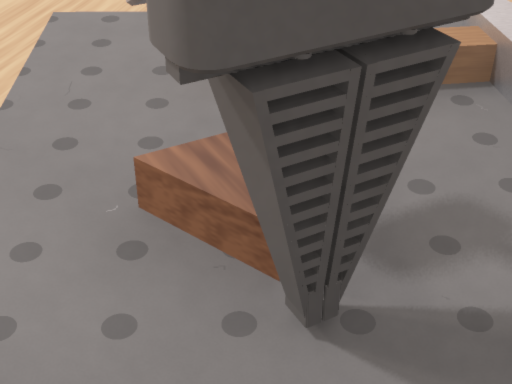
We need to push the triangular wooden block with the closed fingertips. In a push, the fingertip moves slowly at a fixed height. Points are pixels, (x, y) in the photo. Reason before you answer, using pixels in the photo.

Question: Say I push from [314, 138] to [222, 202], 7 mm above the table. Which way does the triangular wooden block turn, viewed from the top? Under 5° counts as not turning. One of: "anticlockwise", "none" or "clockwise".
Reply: Center of mass: [222, 191]
Looking along the push, its line passes 1 mm right of the center of mass.
The fingertip meets that side 45° from head-on, so it slides along it, and the force ends up right of the center of mass.
That turns it counterclockwise.
Answer: anticlockwise
